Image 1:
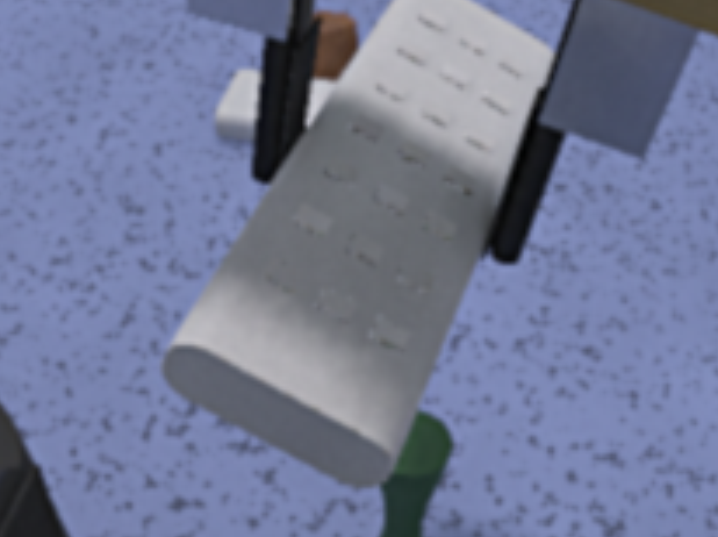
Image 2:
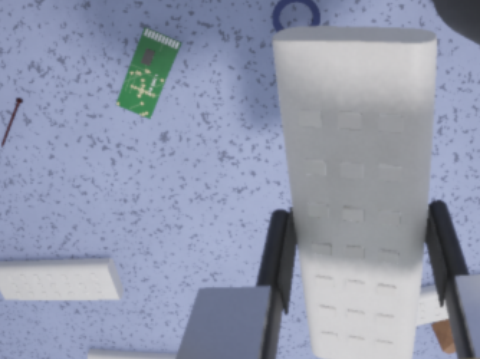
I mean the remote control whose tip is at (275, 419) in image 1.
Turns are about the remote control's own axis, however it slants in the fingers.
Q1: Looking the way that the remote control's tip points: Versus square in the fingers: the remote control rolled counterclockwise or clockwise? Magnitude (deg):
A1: 14° counterclockwise
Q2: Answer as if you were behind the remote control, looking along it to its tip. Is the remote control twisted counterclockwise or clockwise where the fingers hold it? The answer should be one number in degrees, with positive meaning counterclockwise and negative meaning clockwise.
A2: 14
